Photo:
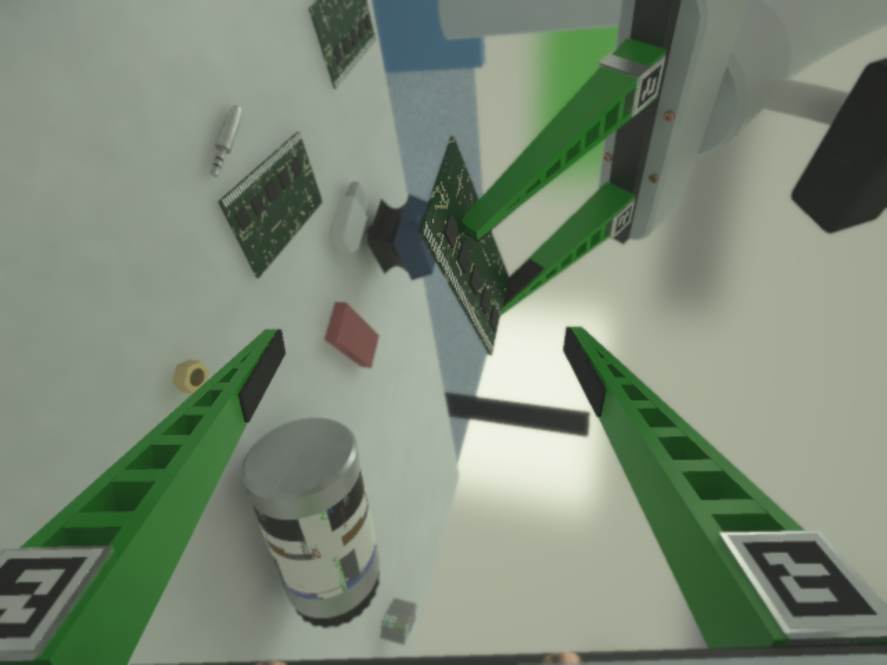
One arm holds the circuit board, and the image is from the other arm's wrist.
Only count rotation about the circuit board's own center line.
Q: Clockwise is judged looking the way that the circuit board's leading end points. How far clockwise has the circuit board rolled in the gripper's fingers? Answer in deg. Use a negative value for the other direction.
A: +10
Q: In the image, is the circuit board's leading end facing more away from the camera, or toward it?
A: Toward
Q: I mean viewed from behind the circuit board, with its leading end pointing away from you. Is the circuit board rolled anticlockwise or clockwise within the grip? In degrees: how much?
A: 10 degrees clockwise
